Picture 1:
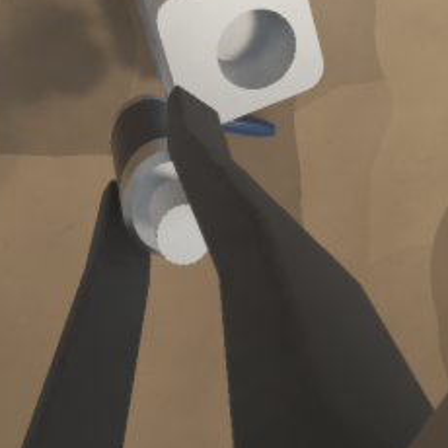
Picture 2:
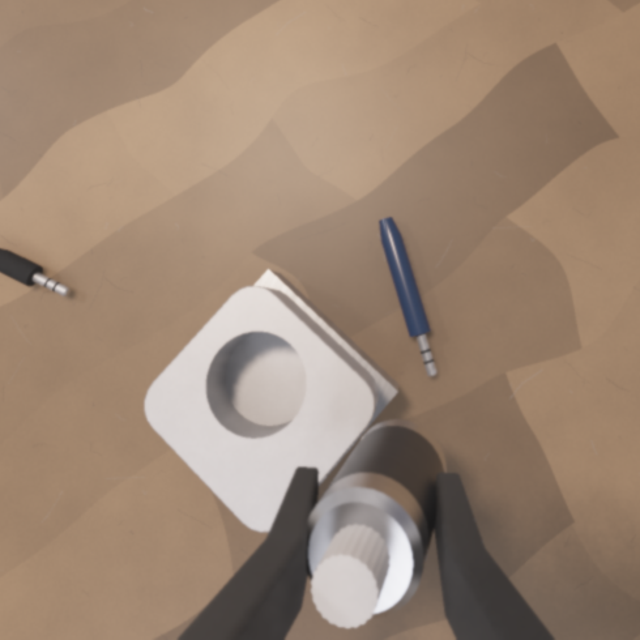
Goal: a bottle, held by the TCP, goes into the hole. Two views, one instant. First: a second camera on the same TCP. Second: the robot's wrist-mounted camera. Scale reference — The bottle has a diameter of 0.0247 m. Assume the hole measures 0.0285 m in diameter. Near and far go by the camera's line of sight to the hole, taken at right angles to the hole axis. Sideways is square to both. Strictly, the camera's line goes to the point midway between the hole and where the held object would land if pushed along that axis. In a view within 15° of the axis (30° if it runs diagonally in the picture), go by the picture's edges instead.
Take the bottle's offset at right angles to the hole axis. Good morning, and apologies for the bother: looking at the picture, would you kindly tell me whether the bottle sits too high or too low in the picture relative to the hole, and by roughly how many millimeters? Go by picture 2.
Too low, by 20.0 mm
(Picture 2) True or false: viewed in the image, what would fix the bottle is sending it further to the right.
False
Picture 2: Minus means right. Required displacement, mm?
40.2 mm
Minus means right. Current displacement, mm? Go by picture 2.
-40.2 mm
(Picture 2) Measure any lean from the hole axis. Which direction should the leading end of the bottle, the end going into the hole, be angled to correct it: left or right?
left
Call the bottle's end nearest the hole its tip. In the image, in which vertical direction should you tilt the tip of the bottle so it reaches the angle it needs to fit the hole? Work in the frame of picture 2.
Down
